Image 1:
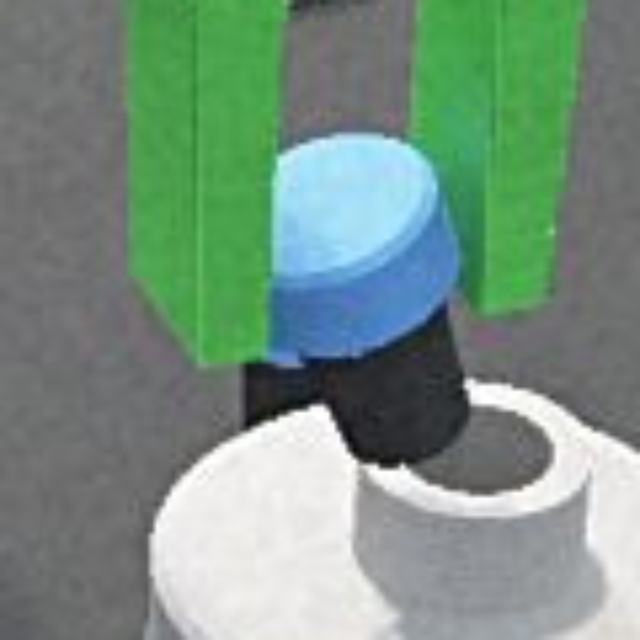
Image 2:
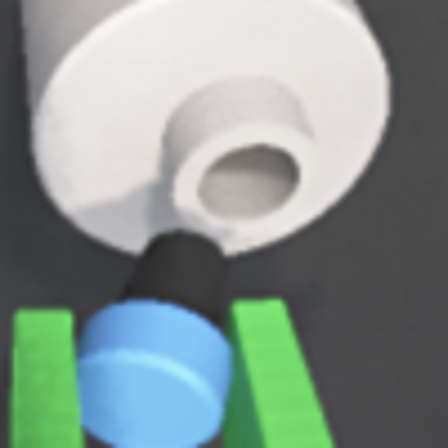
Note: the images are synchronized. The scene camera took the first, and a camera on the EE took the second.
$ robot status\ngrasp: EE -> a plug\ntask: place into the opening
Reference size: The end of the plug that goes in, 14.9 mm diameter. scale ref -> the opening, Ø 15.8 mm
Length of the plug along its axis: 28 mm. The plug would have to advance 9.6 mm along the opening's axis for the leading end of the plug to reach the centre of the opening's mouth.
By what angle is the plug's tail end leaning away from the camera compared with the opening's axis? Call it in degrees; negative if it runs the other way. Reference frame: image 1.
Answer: -9
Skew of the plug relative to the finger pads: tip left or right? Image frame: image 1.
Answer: right
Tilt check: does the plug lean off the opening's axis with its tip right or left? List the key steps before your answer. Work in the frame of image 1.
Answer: Tip at (406, 420)
20 mm back along its center line: (349, 268)
If it were straight, that would be at (419, 244)
The difference has a component of 67.9 px left
At about 10.73 px/mm, that's 67.9 / 10.73 = 6.3 mm
Its tail end leans asin(6.3 / 20) = 18° that way, so its tip points right
Answer: right
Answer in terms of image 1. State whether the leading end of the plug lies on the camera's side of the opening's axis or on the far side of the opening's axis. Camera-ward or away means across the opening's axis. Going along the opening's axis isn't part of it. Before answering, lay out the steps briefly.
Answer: Image 1: tip at (406, 420), opening at (474, 448)
Image 2: tip at (185, 261), opening at (249, 184)
Let g be the gap along the axis, d the offset away from image 1's camera, and s the offset to the right in image 1
s ≈ -6.8 mm
In image 1 it looks 2.1 mm out along the axis: 0.82 g + 0.57 d = 2.1
In image 2 it looks 8.1 mm out along the axis: 0.7 g - 0.49 d + 0.52 s = 8.1
Solving: g = 9.6 mm, d = -10.1 mm
Answer: camera's side
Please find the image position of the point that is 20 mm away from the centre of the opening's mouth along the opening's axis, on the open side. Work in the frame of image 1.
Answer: (488, 277)
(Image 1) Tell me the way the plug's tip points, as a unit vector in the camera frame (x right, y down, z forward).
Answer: [0.31, 0.72, 0.62]
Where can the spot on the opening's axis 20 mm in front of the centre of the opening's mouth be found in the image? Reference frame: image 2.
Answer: (277, 280)
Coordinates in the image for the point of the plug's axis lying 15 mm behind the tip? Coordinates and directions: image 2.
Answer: (162, 336)
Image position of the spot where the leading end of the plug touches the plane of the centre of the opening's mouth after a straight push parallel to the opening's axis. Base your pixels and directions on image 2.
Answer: (175, 216)
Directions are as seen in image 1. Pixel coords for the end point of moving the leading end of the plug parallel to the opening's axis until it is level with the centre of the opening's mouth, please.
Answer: (400, 502)
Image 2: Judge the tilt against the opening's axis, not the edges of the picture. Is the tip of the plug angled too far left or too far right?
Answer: Too far right
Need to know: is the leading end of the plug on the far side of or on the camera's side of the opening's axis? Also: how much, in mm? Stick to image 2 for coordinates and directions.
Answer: 2.6 mm to the far side
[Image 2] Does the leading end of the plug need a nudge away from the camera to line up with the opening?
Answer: no
